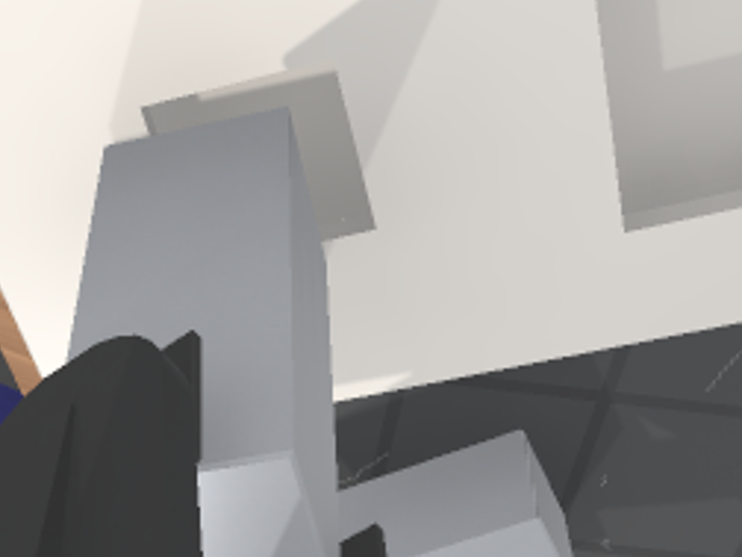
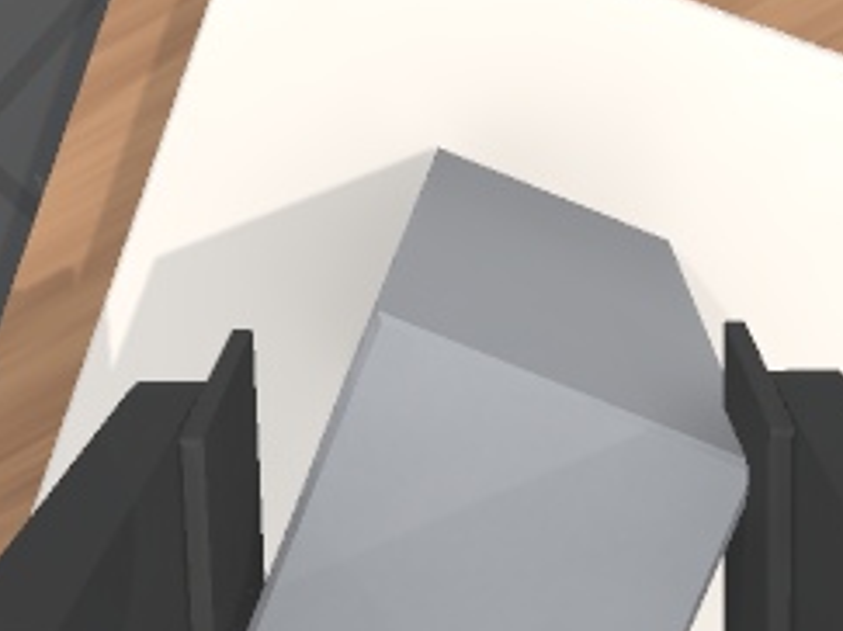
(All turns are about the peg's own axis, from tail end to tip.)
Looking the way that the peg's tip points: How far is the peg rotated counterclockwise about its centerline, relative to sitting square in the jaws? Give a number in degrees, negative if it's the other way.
-23
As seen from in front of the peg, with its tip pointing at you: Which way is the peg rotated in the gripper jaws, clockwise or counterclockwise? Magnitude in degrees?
23° counterclockwise
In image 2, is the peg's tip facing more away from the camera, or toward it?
Away
